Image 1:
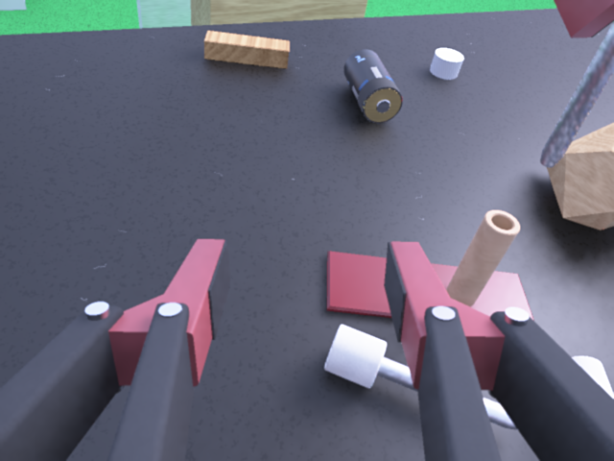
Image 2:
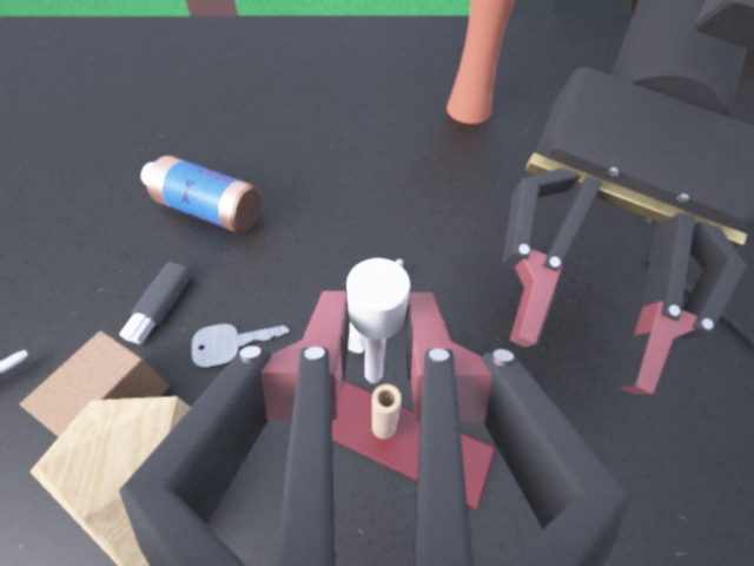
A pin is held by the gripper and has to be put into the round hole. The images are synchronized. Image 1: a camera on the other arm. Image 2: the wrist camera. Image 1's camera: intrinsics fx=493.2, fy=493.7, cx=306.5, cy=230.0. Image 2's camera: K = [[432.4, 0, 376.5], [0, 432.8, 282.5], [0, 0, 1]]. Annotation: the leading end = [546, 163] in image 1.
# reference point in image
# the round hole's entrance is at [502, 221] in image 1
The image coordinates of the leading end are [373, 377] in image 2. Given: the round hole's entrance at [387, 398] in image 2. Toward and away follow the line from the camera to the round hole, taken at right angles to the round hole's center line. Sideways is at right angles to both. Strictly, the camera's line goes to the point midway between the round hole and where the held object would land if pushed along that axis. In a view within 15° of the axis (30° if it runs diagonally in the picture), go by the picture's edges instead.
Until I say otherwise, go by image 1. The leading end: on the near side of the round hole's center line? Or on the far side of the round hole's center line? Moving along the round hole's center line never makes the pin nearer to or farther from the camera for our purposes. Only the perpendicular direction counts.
far side
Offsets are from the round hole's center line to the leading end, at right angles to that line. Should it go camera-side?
Yes.
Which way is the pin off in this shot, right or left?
It's off to the right.
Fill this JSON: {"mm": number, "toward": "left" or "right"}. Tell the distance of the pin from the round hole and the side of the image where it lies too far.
{"mm": 3, "toward": "right"}
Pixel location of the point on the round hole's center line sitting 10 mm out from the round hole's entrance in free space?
[513, 202]
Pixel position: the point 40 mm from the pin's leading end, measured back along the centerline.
[610, 53]
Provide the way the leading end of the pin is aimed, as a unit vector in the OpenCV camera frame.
[-0.12, 0.70, 0.70]
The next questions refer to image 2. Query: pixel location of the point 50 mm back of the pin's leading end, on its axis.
[376, 318]
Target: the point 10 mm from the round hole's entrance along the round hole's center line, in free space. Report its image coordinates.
[387, 390]
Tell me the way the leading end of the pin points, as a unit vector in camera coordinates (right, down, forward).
[-0.03, 0.56, 0.83]
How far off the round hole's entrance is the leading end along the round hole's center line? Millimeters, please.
26 mm
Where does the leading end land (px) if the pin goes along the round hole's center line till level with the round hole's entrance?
[373, 399]
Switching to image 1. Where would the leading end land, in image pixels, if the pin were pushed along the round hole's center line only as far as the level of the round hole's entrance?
[514, 217]
